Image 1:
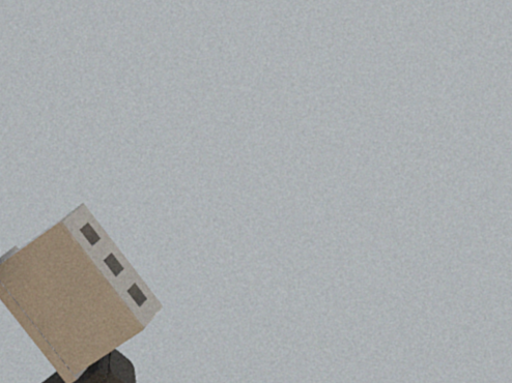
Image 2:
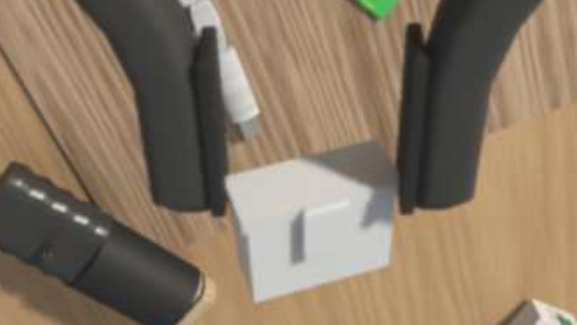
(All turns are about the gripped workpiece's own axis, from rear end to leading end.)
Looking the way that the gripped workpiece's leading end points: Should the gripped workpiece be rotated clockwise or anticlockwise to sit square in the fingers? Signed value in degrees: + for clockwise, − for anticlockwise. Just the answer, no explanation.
19

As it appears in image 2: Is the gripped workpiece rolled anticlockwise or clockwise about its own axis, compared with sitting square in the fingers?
Anticlockwise

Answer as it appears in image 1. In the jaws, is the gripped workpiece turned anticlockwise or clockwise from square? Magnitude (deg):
Clockwise, 19 deg
